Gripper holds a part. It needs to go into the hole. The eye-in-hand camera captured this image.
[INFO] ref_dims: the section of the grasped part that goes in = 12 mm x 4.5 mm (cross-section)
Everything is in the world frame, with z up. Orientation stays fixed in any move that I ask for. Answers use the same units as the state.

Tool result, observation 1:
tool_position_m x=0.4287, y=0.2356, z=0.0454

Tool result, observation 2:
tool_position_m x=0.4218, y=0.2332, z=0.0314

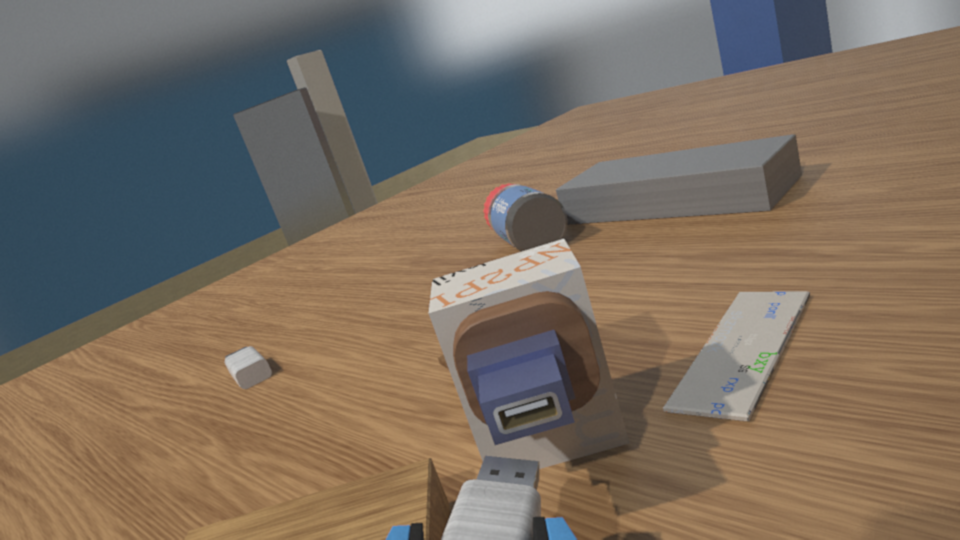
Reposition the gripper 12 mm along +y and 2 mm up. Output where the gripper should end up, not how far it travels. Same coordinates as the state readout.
x=0.4218, y=0.2452, z=0.0334
